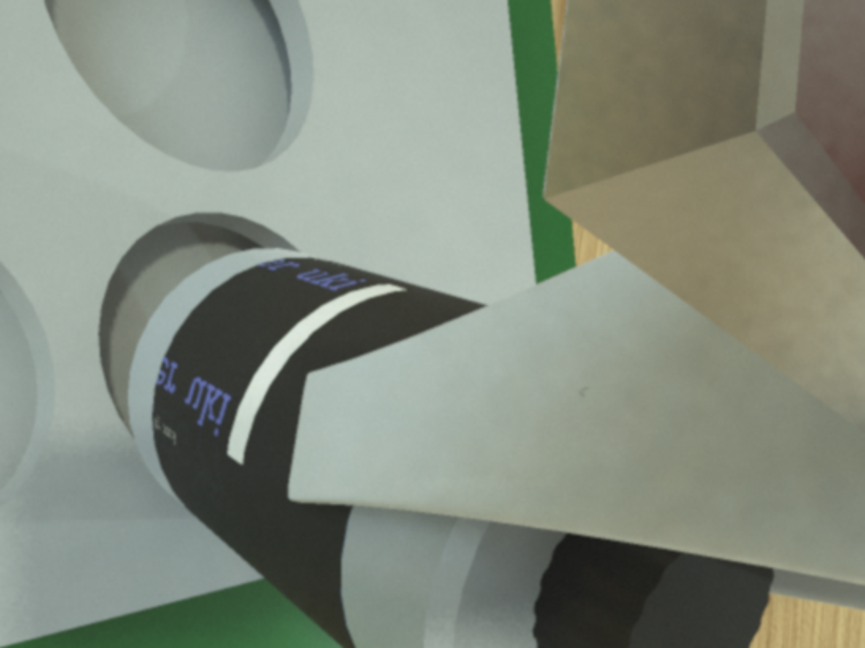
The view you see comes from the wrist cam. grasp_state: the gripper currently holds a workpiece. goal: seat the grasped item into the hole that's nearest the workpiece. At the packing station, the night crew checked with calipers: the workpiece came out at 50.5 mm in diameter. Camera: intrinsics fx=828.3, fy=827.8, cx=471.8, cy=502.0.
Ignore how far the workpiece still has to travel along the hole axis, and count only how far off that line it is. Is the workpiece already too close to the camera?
Yes
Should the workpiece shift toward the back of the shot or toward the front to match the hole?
Toward the back
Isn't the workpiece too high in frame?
No
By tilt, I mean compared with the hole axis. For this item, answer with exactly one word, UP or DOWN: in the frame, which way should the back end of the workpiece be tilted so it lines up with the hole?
UP
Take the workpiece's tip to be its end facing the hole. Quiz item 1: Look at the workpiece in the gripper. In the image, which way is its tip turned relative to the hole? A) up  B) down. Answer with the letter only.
A
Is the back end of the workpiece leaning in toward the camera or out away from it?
toward
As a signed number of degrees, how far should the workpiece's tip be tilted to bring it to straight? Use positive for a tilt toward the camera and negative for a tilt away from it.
+9.7°
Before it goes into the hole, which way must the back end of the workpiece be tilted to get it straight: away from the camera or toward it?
The back end must be tilted 9.7° away from the camera.
